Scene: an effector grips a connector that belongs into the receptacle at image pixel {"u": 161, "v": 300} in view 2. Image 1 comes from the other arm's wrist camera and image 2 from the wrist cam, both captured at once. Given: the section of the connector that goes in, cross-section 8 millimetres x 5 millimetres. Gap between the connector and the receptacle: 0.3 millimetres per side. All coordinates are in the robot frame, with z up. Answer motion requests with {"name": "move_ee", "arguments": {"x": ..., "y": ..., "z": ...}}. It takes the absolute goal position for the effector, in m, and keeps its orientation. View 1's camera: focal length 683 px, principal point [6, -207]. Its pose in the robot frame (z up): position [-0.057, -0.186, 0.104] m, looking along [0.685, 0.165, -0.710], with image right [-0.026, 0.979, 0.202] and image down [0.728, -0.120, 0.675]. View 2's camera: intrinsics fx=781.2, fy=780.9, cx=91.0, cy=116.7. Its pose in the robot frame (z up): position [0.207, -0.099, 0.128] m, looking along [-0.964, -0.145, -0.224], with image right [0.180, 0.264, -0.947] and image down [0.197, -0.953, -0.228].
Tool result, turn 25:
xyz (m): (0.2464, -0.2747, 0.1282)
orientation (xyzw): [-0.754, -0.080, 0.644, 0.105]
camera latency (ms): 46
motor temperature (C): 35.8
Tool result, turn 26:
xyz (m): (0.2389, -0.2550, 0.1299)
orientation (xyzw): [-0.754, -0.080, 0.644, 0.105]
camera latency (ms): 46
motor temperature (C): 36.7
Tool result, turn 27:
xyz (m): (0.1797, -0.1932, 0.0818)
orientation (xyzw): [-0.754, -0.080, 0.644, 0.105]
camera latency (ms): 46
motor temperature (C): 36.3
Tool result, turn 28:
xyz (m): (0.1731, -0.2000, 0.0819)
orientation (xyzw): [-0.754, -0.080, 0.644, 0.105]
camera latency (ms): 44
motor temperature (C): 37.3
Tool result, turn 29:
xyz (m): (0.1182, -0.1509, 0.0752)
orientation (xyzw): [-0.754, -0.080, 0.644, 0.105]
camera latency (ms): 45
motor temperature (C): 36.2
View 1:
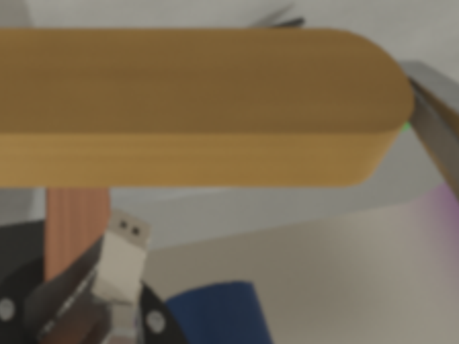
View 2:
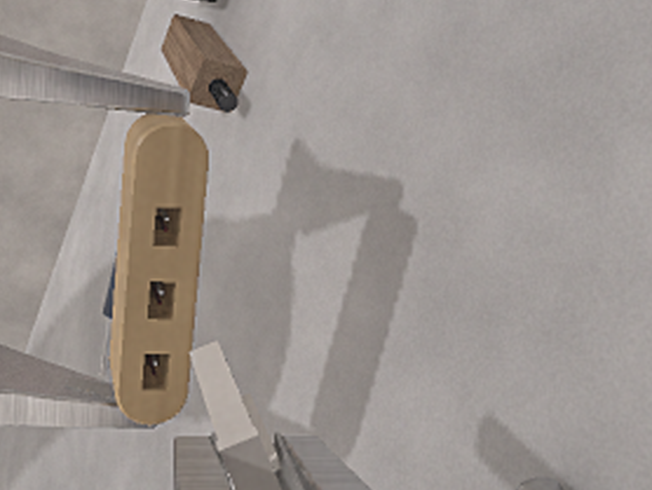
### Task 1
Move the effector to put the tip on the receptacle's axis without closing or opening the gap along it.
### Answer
{"name": "move_ee", "arguments": {"x": 0.1181, "y": -0.1567, "z": 0.0760}}
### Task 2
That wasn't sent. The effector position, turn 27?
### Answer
(0.1797, -0.1932, 0.0818)
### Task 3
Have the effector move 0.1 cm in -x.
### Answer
{"name": "move_ee", "arguments": {"x": 0.1172, "y": -0.1509, "z": 0.0752}}
